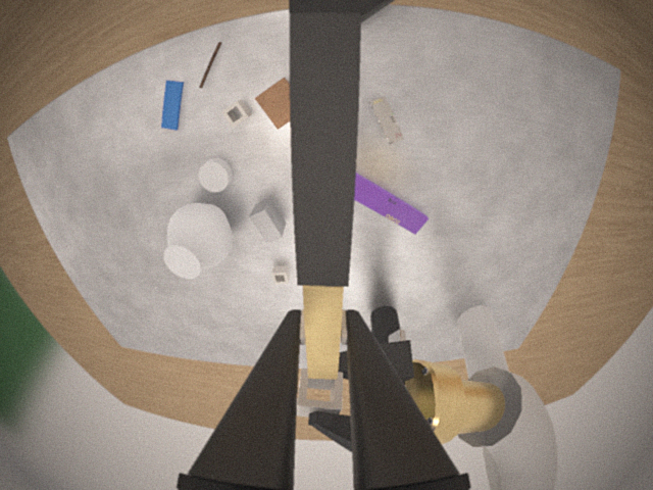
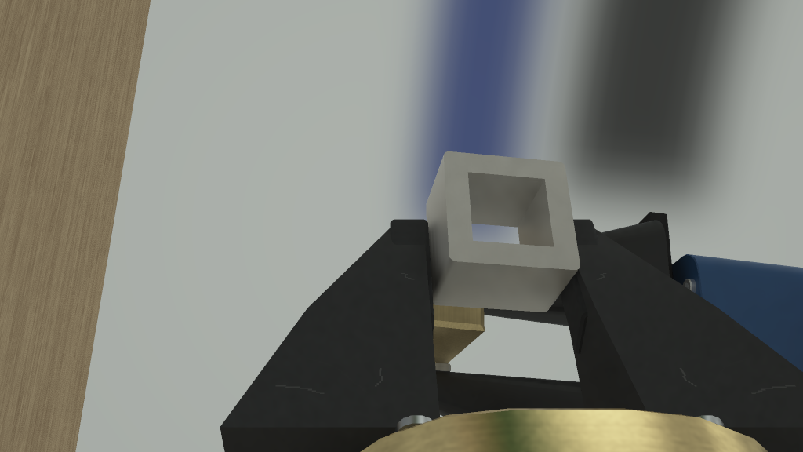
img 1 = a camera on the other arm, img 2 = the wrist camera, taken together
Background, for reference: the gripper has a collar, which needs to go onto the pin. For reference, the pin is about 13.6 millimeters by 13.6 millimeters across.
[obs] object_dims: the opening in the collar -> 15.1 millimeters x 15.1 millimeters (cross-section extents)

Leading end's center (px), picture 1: (321, 388)
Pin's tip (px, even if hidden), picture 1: (323, 368)
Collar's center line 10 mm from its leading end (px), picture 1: (319, 395)
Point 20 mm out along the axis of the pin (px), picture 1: (323, 387)
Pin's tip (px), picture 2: (457, 298)
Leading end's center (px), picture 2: (485, 255)
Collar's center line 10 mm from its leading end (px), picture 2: (498, 230)
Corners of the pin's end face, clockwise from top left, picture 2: (433, 272), (480, 278), (481, 324), (433, 320)
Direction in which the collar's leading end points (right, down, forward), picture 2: [-0.16, 0.52, 0.84]
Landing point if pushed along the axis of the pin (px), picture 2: (451, 293)
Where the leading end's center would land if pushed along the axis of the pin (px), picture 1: (320, 366)
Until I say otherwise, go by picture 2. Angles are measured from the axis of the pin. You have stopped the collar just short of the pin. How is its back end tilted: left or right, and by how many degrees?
Left, 4°
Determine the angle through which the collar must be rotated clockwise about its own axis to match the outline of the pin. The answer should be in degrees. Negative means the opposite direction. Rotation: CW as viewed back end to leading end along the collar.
0
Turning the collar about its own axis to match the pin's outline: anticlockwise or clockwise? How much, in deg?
0°
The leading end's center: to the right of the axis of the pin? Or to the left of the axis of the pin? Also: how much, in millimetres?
1.3 mm left
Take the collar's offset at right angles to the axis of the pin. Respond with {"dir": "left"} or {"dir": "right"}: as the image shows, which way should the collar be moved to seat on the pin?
{"dir": "right"}
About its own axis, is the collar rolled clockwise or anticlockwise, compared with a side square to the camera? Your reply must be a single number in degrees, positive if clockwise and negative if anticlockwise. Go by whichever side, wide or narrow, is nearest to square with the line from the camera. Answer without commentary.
-27
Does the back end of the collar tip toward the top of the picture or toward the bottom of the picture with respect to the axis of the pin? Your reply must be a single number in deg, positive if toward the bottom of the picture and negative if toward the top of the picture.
-7
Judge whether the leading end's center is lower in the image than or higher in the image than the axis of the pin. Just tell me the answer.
Higher
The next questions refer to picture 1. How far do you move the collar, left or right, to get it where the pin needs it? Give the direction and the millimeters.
1.1 mm right
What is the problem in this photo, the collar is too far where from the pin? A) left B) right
A
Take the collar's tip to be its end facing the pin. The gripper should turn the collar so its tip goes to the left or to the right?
So the tip goes to the left.
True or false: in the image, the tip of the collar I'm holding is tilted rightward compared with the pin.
True
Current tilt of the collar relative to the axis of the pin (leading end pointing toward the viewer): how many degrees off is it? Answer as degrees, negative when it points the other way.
5
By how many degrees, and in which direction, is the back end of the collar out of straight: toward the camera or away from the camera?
5°, away from the camera
